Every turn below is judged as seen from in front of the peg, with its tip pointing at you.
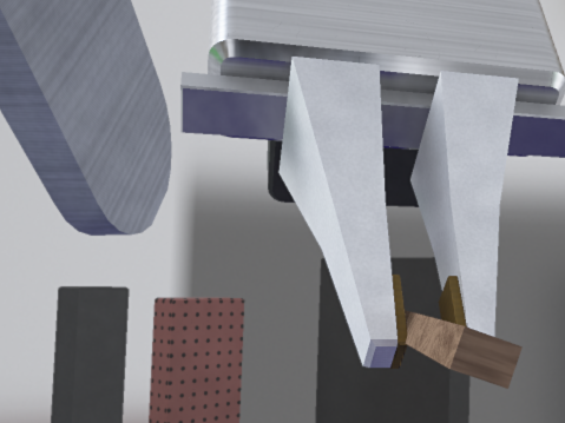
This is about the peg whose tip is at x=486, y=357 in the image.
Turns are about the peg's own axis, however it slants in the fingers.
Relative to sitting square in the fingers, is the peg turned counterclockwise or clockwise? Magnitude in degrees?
19 deg clockwise
